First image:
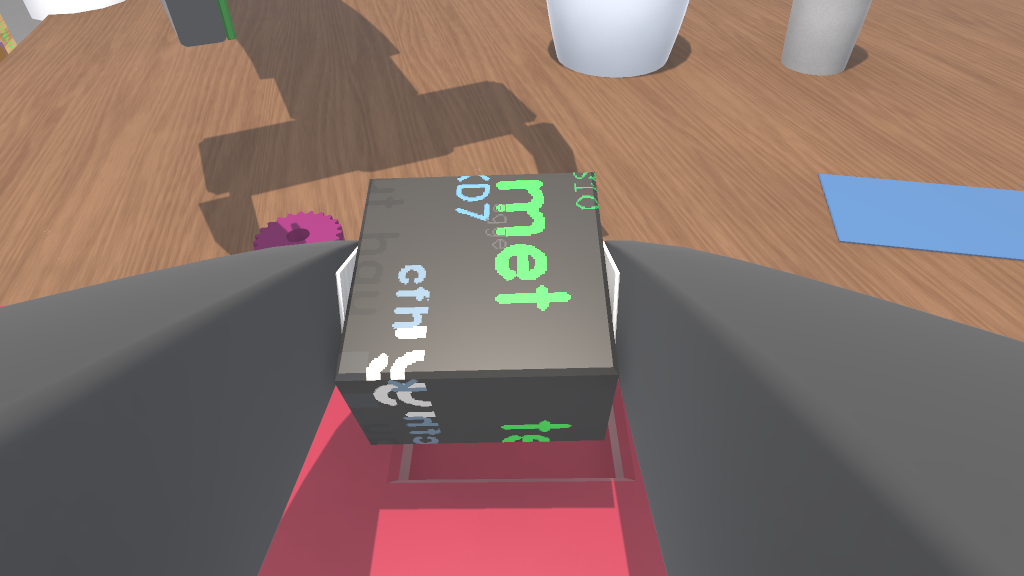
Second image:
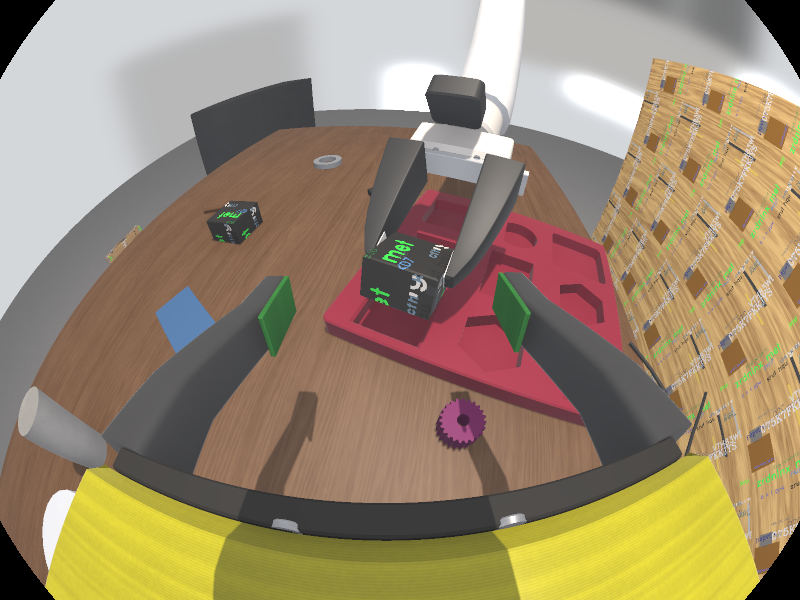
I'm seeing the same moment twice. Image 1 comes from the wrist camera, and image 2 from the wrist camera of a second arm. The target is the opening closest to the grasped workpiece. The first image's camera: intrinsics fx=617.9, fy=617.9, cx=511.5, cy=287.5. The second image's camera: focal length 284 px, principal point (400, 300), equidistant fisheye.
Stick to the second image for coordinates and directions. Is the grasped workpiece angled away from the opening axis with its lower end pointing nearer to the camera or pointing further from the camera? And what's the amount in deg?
Nearer, 12 degrees
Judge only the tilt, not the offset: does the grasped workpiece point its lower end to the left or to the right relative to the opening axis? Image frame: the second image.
Left
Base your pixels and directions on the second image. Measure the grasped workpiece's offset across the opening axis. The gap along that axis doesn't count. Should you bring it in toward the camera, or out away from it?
In toward the camera
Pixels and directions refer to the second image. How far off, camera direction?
1 mm too far from the camera.
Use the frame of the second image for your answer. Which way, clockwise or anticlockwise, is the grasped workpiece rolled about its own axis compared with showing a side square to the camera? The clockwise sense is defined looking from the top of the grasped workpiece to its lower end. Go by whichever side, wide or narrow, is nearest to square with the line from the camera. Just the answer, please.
Clockwise
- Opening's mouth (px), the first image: (510, 385)
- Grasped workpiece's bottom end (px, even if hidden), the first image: (489, 343)
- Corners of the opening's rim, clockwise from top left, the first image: (422, 317), (600, 315), (624, 472), (396, 474)
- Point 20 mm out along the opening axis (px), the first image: (509, 327)
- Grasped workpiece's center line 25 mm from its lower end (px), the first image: (480, 277)
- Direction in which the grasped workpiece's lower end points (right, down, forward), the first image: [0.04, 0.58, 0.81]
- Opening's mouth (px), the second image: (398, 307)
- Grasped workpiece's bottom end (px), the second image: (406, 290)
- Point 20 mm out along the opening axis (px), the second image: (399, 288)
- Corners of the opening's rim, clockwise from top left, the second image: (383, 276), (441, 295), (417, 345), (352, 320)
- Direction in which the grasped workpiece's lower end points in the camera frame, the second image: [-0.14, 0.80, 0.58]
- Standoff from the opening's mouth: 17 mm
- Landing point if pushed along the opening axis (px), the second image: (405, 307)
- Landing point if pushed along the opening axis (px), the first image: (492, 394)
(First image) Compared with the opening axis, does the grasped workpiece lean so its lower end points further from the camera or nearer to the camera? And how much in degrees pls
Further, 14 degrees
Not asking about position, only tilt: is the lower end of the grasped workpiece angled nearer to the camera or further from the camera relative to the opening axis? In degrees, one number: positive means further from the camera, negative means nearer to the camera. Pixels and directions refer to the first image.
14
